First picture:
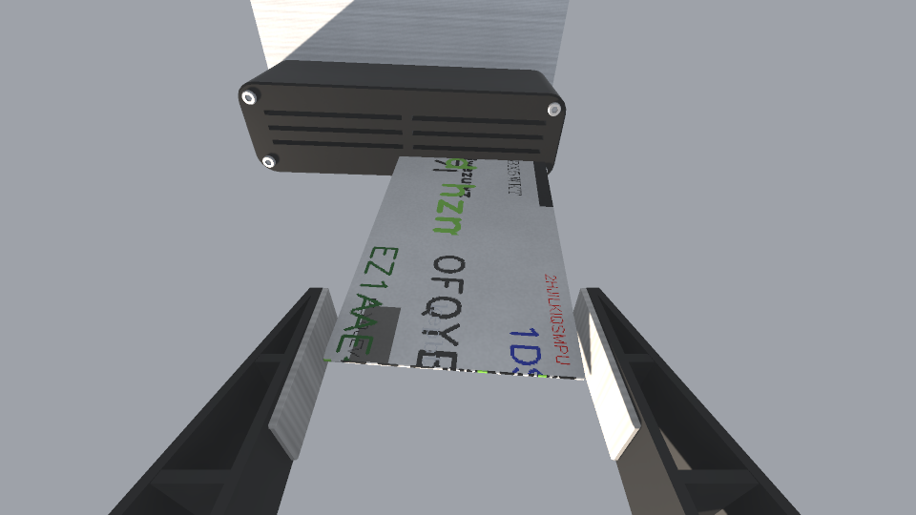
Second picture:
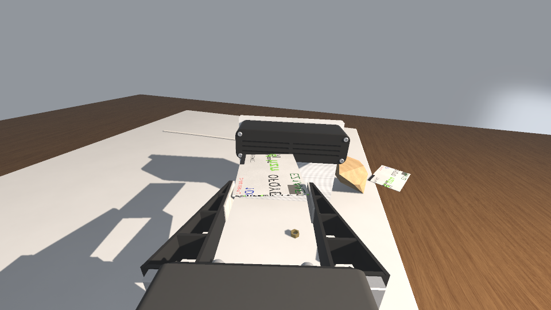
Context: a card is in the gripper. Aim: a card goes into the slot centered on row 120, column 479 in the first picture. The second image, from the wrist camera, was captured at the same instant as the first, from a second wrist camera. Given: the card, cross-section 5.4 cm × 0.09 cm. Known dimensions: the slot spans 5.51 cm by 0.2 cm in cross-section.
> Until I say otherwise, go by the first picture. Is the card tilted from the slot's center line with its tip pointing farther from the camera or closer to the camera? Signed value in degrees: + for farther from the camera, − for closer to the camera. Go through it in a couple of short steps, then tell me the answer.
If it were straight, the card would be seen about 24° from end-on
It's seen about 29° from end-on
Its back end leans 29 - 24 = 5° farther from the camera, so its tip points closer to the camera
So: -5

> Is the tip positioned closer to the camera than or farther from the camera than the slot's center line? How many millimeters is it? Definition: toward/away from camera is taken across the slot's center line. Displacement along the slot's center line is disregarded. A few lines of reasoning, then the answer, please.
The first picture: tip at (471, 159), slot at (479, 120)
The second picture: tip at (267, 154), slot at (265, 152)
Let g be the gap along the axis, d the offset away from the first picture's camera, and s the offset to the right in the first picture
s ≈ -4.9 mm
In the first picture it looks 12.9 mm out along the axis: 0.32 g + 0.94 d + 0.04 s = 12.9
In the second picture it looks 2.4 mm out along the axis: 0.4 g - 0.87 d + 0.27 s = 2.4
Solving: g = 22.8 mm, d = 6.2 mm
So: 6.2 mm farther

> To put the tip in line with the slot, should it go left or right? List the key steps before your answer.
Tip at (471, 159), slot at (479, 120)
Gap along the axis ≈ 22.4 mm
Pushed straight in, it lands at (469, 137)
Its miss has a component of 11.8 px left
Scale that way ≈ 2.43 px/mm
Offset = 11.8 / 2.43 = 4.9 mm
So: Right

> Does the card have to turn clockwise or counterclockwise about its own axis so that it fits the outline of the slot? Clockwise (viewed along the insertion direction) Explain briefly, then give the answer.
Across its tip, its midline runs from (403, 157) to (540, 162)
Matched to the slot, that would run from (403, 154) to (540, 164)
So it's rolled about 2° counterclockwise
So: Clockwise

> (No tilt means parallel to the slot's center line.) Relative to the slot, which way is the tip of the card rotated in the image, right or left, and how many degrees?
Right, 5 degrees

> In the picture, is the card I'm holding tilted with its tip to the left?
No
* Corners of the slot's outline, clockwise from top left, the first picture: (412, 115), (545, 120), (544, 125), (412, 120)
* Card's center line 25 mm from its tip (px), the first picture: (467, 198)
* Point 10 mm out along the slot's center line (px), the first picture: (480, 129)
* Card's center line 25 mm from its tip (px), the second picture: (268, 163)
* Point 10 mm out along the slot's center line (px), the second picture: (264, 155)
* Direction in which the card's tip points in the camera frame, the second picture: [-0.05, -0.35, 0.94]
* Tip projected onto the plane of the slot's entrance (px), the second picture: (268, 146)
